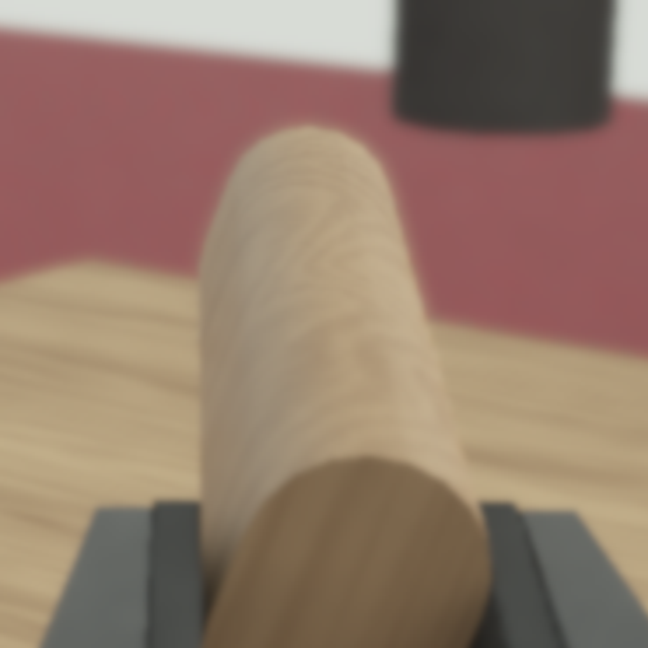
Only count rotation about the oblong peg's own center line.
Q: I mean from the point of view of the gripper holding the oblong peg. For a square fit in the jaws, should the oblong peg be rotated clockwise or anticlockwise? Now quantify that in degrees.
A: anticlockwise, 20 degrees

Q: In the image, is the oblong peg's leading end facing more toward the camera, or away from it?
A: away

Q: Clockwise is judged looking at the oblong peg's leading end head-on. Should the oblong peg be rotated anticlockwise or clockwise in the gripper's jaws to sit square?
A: clockwise

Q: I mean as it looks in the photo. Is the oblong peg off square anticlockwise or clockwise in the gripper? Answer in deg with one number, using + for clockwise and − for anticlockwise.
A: +20

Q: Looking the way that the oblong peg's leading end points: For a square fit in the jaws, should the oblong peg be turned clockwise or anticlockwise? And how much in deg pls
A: anticlockwise, 20 degrees
